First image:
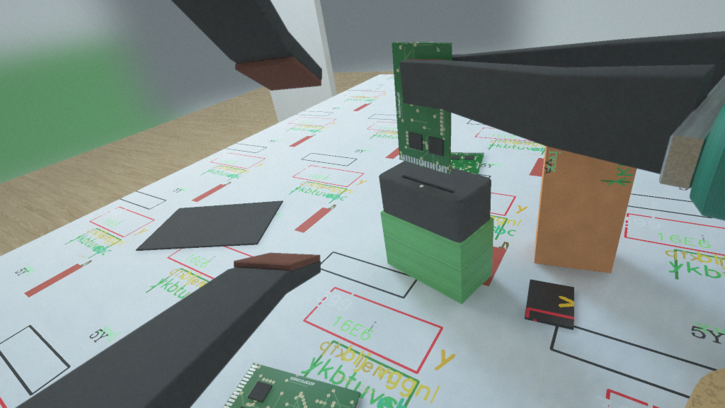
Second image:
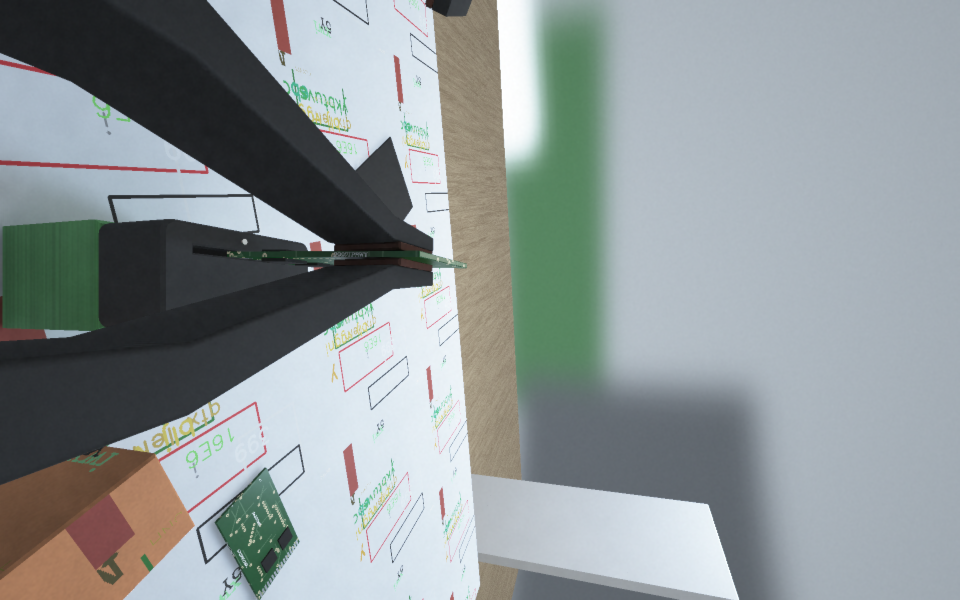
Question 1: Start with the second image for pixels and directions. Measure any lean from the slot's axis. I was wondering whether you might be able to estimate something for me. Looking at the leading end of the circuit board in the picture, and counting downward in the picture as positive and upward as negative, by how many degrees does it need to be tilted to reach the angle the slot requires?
+2°

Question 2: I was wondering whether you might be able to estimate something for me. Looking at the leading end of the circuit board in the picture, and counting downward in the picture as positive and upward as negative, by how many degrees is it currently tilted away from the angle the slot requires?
-2°

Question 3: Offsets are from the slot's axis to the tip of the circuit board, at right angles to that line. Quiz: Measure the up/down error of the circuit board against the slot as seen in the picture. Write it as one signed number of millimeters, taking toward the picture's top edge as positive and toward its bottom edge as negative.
-2.0 mm

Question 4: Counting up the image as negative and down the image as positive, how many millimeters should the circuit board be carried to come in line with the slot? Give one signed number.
-2.0 mm

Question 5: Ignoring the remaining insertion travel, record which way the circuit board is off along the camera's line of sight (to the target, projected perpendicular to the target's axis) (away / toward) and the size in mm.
Away, 2.7 mm

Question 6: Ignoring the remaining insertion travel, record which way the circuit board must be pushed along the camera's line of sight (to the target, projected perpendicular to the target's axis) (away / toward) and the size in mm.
Toward, 2.7 mm
